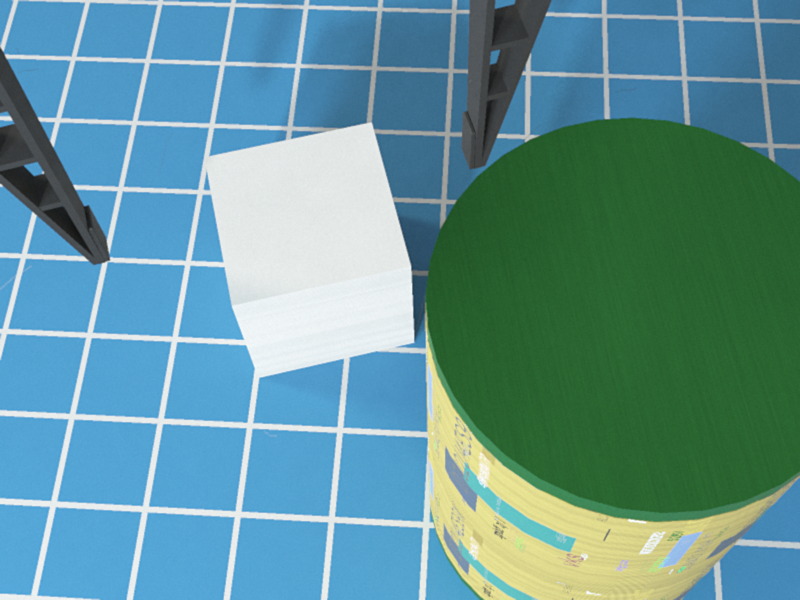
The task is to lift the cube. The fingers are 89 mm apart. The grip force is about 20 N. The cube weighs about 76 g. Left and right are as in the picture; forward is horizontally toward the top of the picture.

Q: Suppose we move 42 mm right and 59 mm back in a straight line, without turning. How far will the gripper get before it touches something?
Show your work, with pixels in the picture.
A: Path of the gripper's tip: [289, 203] to [468, 429]
Height above the table: 50 mm to 50 mm
After 34 mm, a finger hits the can at [601, 119].
Answer: About 34 mm
